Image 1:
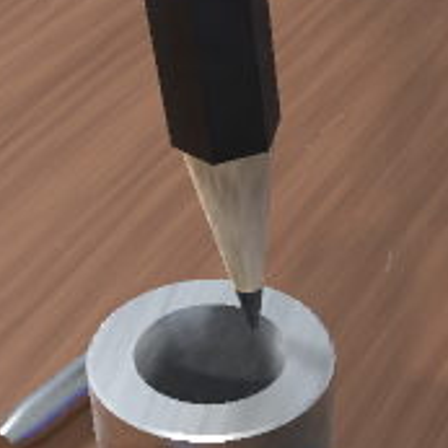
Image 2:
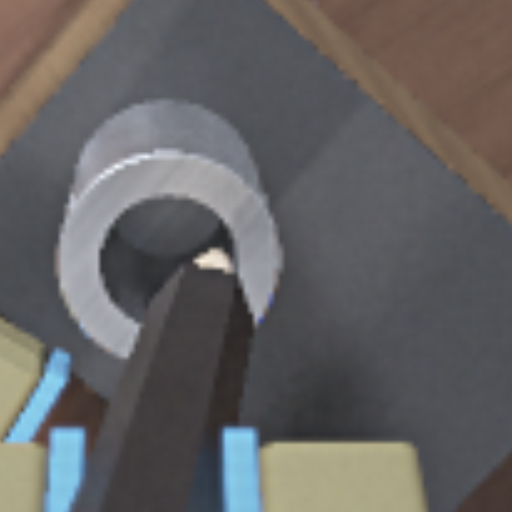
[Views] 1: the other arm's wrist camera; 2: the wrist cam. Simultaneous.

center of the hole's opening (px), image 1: (211, 352)
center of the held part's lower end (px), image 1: (254, 326)
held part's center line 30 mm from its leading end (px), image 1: (219, 86)
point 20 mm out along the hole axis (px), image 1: (203, 193)
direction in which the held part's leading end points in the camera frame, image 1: [0.04, 0.68, 0.73]
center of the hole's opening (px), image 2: (168, 263)
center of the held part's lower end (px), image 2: (219, 251)
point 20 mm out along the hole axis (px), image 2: (170, 309)
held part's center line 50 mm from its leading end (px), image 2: (181, 389)
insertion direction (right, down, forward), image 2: [0.00, -0.30, 0.95]
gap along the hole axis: 0 mm
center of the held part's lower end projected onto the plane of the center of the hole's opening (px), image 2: (219, 251)
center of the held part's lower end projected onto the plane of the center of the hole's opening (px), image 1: (254, 327)

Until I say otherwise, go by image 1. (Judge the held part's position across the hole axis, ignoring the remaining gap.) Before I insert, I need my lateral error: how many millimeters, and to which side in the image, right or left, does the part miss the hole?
5 mm, right

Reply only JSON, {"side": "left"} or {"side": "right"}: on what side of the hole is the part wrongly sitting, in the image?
{"side": "right"}

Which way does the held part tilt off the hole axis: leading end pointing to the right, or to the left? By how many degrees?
right, 5 degrees

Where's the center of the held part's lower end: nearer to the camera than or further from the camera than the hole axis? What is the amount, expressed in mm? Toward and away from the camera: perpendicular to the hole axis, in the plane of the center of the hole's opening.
further, 4 mm

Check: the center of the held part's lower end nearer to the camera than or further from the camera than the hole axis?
further

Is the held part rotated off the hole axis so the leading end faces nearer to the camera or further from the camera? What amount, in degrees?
further, 3 degrees

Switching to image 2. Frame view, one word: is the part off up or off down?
up

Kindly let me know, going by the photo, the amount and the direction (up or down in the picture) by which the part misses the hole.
Up, 1 mm
